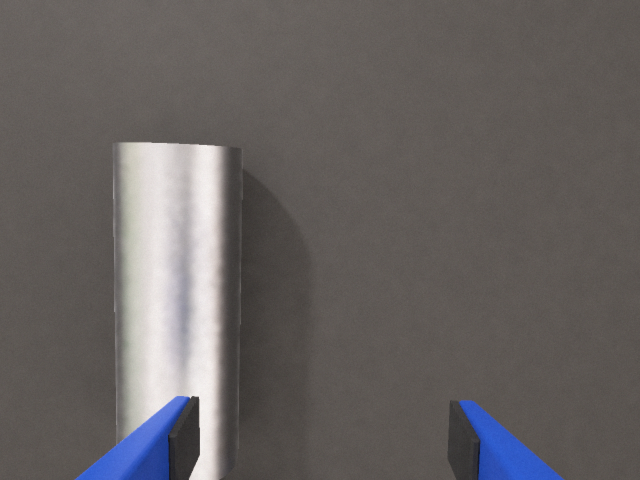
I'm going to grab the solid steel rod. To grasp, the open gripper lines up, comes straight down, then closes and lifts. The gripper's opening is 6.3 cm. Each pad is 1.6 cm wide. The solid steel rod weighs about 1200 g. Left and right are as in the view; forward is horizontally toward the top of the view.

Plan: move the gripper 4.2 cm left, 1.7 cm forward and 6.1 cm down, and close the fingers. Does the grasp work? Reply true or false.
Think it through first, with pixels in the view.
Open fingertips: [123, 302] and [296, 305]
Their height above the table: 1.0 cm
Way in: clear.
The fingers overlap it by 3.2 cm from their tips.
Width at the pads: 4.1 cm
Once gripped, the pads press on it head-on.
Weight: about 1200 g
Center of mass: [179, 308], 0.1 cm horizontally from the middle of where it's gripped
The pads can hold that.
Answer: true
